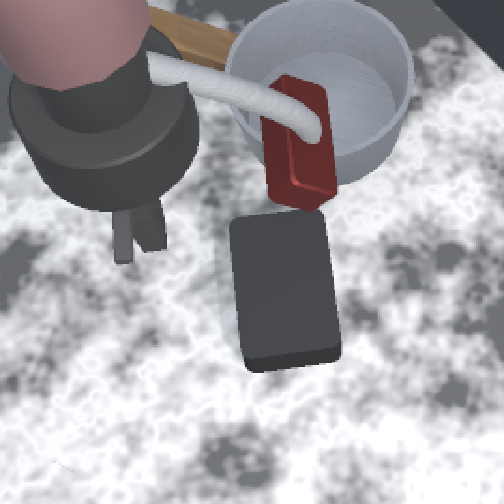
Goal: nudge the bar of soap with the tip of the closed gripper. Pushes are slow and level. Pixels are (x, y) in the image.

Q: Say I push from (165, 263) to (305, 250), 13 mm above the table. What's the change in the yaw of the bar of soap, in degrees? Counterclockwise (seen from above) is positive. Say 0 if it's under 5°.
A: -38
